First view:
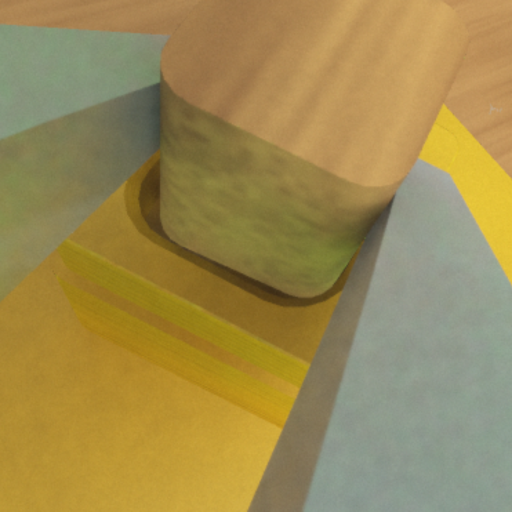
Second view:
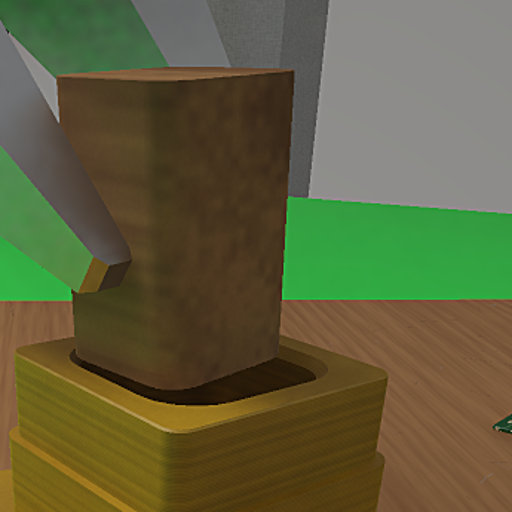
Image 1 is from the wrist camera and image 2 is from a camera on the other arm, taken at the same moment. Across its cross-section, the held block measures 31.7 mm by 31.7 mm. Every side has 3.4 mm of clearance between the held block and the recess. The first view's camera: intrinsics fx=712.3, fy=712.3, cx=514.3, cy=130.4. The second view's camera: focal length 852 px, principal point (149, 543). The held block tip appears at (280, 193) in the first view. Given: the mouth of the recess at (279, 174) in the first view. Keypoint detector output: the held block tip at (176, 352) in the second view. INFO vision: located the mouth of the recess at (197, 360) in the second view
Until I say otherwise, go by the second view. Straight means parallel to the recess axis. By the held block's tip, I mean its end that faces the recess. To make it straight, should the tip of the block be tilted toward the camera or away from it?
The tip should be tilted 2° toward the camera.
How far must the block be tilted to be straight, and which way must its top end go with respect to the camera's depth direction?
2 degrees, top end away from the camera
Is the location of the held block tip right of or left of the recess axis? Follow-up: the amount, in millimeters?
left, 4.1 mm
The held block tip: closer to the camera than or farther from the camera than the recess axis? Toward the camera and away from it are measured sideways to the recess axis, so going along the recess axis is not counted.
farther
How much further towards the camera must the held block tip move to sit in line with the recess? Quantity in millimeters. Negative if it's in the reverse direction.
1.2
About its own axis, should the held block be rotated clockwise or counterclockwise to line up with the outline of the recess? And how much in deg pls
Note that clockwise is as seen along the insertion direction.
clockwise, 4°
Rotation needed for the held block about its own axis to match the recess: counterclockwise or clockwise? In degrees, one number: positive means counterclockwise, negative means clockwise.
-4
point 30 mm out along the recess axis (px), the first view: (295, 87)
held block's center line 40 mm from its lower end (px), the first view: (320, 79)
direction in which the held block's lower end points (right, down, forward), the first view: [-0.40, 0.46, 0.80]
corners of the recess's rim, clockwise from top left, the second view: (60, 351), (208, 323), (338, 369), (182, 409)
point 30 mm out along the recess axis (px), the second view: (205, 196)
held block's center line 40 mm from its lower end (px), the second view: (175, 126)
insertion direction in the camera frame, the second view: [-0.02, 0.87, 0.50]
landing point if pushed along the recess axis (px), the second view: (176, 357)
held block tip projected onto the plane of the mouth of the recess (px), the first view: (280, 195)
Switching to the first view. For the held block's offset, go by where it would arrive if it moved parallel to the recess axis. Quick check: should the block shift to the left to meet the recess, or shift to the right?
It should shift to the left.
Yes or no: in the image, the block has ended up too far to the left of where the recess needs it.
No
